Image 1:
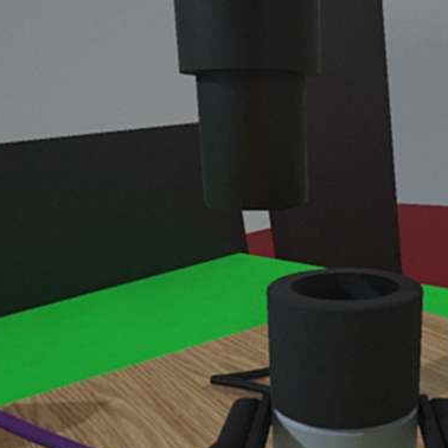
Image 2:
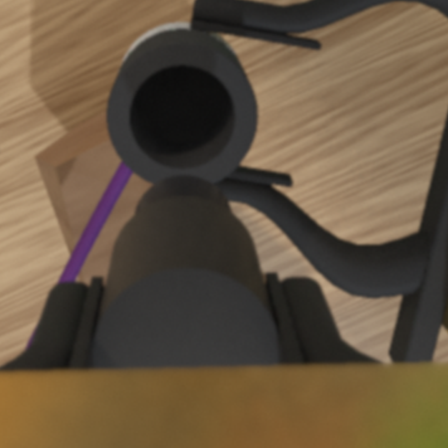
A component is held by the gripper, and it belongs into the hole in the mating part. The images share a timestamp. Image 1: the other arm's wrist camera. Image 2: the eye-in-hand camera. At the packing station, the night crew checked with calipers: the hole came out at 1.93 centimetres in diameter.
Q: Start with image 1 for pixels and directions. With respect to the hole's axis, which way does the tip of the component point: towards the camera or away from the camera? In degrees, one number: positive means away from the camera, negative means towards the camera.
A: 0

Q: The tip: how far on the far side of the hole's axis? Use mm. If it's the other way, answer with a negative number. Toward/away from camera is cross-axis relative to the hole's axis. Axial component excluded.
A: -2

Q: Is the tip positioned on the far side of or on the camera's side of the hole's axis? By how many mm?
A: Camera's side, 2 mm
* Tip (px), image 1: [256, 204]
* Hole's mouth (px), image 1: [344, 285]
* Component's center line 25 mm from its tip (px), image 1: [249, 39]
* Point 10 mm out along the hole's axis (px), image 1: [344, 228]
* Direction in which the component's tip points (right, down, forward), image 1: [0.00, 0.95, 0.31]
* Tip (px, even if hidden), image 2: [183, 221]
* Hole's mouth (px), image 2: [182, 117]
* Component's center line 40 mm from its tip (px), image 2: [185, 327]
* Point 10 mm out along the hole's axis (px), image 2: [182, 130]
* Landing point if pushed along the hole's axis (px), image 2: [182, 195]
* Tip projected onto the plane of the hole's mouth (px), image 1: [260, 289]
